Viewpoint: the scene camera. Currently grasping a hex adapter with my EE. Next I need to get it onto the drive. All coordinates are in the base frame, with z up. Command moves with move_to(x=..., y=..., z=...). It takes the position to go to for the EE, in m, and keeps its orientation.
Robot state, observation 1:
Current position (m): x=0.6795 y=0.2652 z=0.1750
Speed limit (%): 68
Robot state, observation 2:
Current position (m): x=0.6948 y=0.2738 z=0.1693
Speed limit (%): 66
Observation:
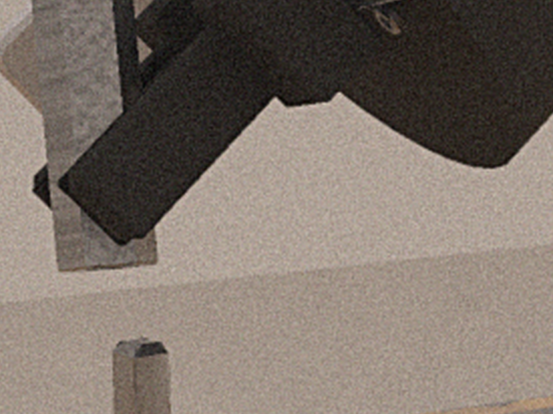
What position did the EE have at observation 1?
x=0.6795 y=0.2652 z=0.1750
